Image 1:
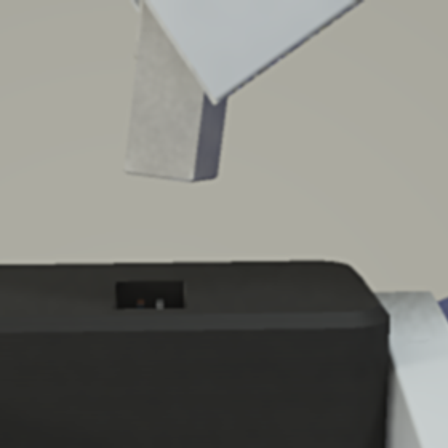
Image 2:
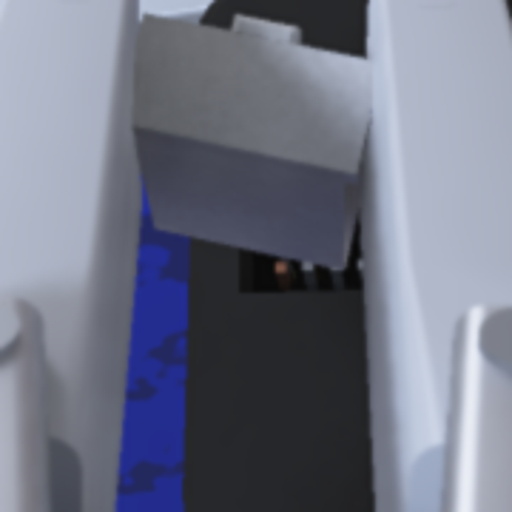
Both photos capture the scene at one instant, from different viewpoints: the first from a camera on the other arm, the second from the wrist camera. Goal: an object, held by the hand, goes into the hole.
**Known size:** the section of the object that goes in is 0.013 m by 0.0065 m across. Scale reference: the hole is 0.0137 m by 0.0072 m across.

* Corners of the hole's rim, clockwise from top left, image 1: (115, 281), (184, 280), (187, 308), (112, 309)
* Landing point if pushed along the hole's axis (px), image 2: (278, 275)
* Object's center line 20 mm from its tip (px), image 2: (250, 108)
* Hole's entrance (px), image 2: (334, 244)

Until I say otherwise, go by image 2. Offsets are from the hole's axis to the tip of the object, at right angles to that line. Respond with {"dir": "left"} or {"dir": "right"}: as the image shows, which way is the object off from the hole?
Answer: {"dir": "left"}

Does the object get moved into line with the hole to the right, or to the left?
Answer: right

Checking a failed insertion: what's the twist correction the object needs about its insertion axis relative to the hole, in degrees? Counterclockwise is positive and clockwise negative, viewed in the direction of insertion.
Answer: 13°

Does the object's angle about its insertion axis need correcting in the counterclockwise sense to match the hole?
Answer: Yes.
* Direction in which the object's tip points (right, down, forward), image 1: [-0.12, 0.97, 0.23]

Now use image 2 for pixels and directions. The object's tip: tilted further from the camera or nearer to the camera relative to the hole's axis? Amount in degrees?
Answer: Further, 8°

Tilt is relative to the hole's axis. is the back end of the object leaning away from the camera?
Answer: no
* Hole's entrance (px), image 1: (150, 294)

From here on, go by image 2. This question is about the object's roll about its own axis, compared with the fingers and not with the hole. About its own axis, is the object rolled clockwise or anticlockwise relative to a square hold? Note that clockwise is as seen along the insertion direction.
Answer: Clockwise
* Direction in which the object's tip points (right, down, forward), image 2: [0.03, 0.29, 0.96]
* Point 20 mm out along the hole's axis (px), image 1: (147, 91)
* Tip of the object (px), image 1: (172, 176)

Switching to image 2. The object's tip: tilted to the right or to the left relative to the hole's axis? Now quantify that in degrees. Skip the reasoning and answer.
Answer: Left, 3°
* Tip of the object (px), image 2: (260, 205)
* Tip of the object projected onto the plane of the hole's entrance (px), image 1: (173, 302)

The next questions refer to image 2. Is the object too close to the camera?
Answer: Yes.

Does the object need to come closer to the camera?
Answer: No.
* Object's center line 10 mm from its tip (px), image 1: (185, 70)

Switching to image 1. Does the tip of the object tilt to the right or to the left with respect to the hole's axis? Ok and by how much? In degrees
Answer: Left, 8°

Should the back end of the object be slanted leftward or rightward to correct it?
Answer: It should be slanted leftward.
